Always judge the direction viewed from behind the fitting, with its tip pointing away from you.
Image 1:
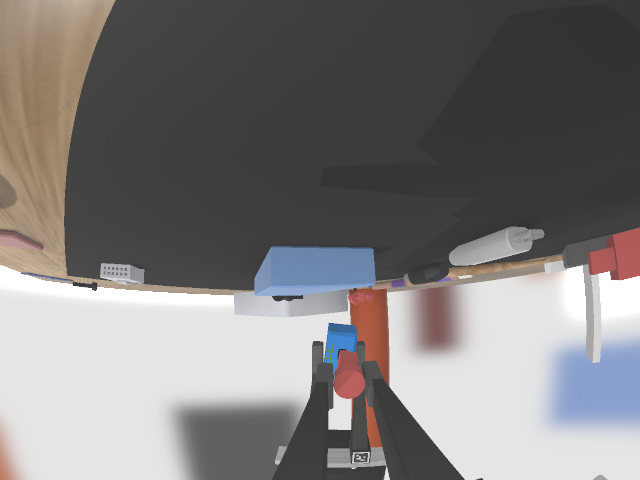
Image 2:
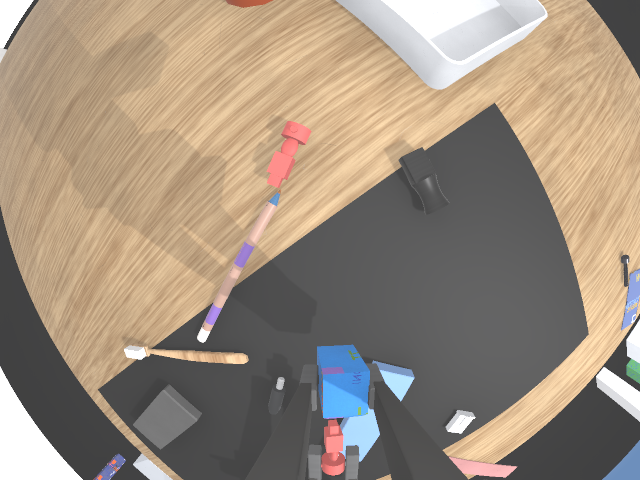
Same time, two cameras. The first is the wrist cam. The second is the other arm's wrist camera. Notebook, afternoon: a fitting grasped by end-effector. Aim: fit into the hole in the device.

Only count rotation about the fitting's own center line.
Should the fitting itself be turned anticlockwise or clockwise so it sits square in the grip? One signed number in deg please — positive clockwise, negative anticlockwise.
-11.7
